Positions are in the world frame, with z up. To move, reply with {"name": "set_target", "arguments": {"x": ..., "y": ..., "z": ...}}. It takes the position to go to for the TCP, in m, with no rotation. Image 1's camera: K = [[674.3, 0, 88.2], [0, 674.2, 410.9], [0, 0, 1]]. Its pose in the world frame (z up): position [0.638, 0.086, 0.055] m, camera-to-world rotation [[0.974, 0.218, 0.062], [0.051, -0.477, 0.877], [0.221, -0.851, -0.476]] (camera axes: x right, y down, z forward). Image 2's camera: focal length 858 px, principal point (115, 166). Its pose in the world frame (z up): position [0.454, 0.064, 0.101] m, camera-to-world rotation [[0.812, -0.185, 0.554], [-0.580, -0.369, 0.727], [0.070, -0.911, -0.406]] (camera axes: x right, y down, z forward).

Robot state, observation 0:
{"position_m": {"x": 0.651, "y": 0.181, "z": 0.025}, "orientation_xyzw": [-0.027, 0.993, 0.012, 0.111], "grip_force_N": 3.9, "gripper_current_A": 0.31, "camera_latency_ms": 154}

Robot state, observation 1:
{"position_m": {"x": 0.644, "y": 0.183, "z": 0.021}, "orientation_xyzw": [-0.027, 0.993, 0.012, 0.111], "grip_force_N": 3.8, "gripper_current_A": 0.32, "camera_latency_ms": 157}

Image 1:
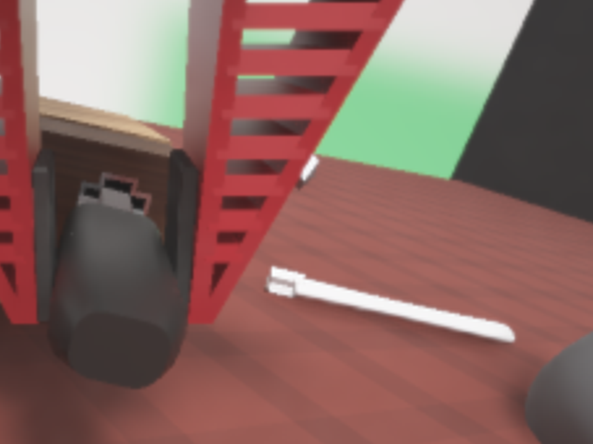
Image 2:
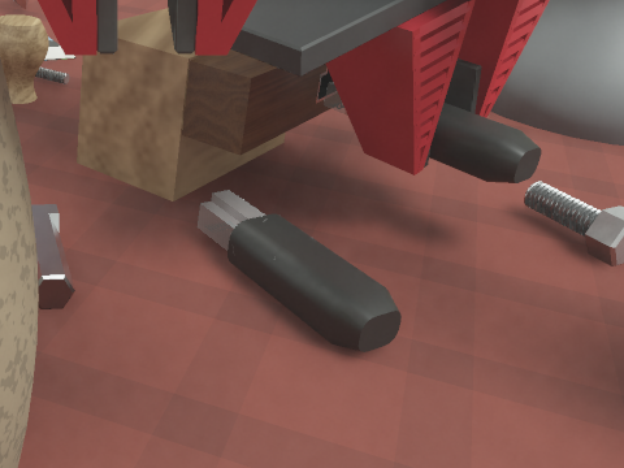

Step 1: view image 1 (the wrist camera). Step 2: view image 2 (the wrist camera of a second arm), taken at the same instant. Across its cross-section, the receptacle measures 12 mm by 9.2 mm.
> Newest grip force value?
3.8 N
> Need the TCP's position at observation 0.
{"x": 0.651, "y": 0.181, "z": 0.025}
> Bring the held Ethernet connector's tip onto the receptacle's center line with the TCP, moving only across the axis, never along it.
{"name": "set_target", "arguments": {"x": 0.646, "y": 0.183, "z": 0.022}}
